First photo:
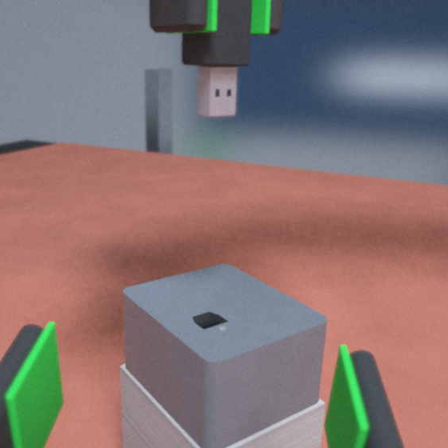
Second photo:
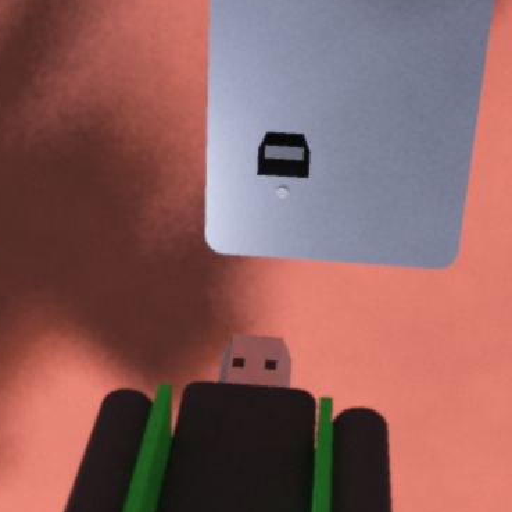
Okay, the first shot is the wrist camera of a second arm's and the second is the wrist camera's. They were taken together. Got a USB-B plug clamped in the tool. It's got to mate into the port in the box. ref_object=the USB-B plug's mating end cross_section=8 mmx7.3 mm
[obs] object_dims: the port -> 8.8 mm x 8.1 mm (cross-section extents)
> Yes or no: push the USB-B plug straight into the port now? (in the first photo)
Yes. It's lined up and straight, so guide it straight in.
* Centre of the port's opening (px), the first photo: [208, 319]
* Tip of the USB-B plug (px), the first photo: [214, 115]
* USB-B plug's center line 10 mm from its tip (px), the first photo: [215, 74]
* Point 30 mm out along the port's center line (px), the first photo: [210, 221]
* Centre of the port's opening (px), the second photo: [284, 154]
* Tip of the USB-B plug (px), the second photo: [257, 360]
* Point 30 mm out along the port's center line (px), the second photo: [272, 241]
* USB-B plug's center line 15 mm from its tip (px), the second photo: [245, 446]
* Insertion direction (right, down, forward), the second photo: [0.07, -0.44, 0.89]
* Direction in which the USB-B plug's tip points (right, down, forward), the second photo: [0.07, -0.44, 0.89]
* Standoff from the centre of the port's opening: 58.6 mm
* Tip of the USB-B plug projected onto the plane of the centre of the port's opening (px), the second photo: [285, 154]
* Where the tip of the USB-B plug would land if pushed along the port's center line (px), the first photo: [209, 319]
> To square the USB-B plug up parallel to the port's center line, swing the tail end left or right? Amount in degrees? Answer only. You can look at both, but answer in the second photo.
0.1 deg left
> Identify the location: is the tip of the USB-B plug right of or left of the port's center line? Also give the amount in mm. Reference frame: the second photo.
0.2 mm right
